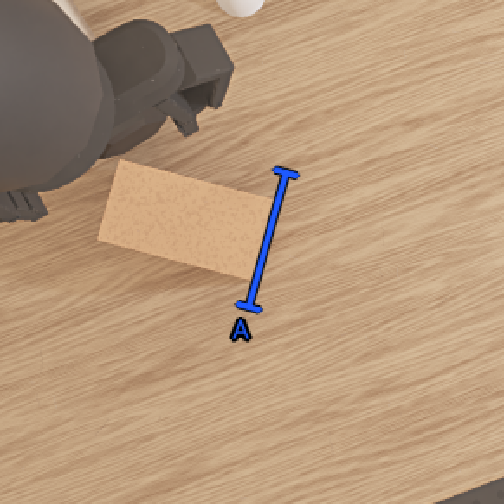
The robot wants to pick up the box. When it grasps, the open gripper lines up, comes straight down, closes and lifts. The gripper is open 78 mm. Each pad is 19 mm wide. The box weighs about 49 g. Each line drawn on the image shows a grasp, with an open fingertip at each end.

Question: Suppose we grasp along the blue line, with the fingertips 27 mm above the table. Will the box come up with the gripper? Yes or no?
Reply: Yes
